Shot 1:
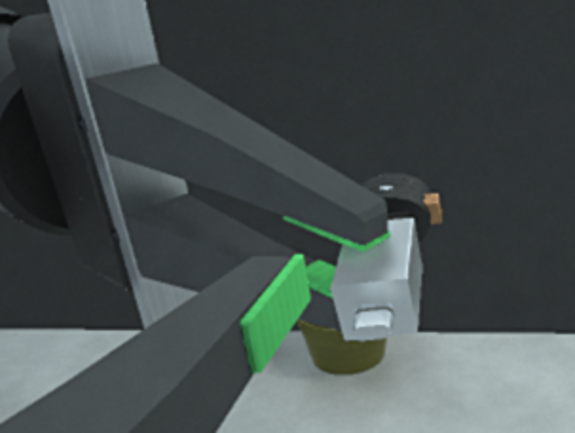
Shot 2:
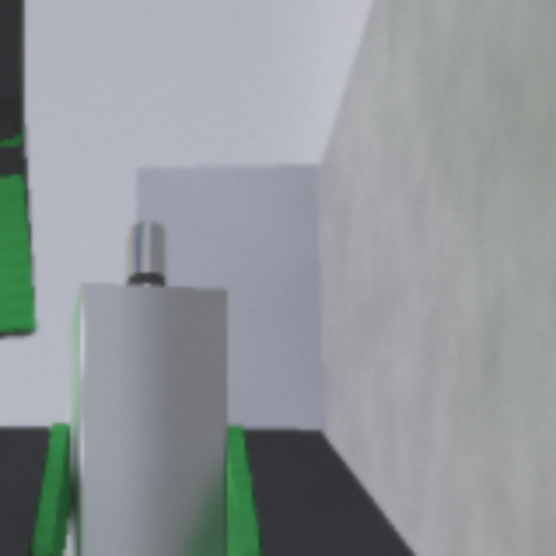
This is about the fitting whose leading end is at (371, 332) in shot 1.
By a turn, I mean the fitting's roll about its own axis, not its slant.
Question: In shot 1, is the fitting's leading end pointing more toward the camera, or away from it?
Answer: Toward

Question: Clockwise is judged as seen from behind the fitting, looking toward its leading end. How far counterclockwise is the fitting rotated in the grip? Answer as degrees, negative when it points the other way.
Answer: -8
